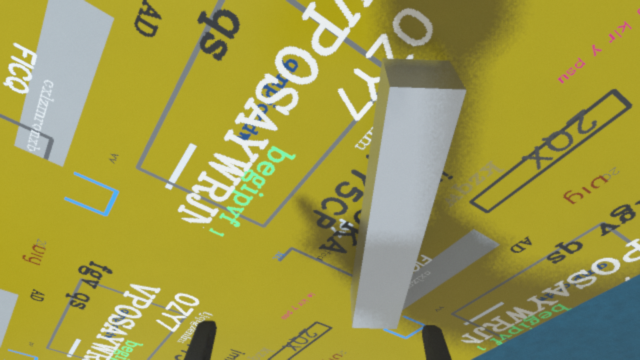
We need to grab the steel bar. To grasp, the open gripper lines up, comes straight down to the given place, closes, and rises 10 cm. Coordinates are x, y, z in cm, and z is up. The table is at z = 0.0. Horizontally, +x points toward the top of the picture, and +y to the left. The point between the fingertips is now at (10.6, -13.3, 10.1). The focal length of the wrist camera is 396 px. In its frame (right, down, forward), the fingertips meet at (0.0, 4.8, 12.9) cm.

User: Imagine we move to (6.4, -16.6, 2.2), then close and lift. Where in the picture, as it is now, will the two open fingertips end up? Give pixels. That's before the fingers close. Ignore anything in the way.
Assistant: (319, 232) and (442, 235)

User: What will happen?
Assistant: It's held firmly, and lifts cleanly.
